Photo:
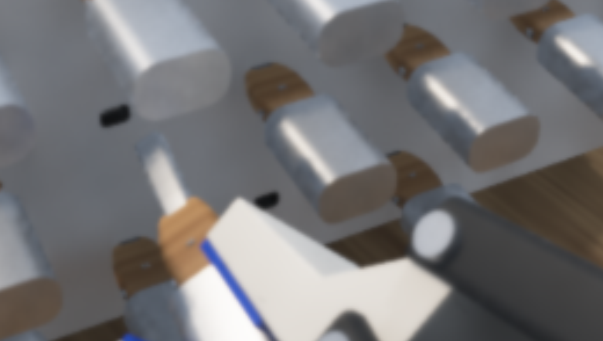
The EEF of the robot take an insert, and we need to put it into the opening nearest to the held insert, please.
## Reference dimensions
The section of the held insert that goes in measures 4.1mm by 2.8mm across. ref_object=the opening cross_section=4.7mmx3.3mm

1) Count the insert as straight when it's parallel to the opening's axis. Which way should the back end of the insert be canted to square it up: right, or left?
It should be canted right.

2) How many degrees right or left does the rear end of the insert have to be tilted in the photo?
5° right.

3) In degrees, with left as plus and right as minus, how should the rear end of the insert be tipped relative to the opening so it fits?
-5°

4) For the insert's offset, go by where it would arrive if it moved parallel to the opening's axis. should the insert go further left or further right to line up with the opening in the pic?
further left

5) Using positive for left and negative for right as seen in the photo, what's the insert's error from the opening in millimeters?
-2.1 mm

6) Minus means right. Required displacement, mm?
2.1 mm

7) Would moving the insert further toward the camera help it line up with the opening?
No

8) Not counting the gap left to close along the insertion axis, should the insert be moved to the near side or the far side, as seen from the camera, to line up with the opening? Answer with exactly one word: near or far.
far

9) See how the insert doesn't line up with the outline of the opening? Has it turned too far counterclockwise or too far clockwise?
counterclockwise

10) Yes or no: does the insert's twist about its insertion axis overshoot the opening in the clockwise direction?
No

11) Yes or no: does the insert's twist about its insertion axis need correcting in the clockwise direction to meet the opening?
Yes

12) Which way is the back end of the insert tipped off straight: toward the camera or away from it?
The back end is tipped away from the camera.

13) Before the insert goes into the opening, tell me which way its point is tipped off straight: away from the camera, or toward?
Toward

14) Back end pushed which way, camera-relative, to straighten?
Toward the camera.
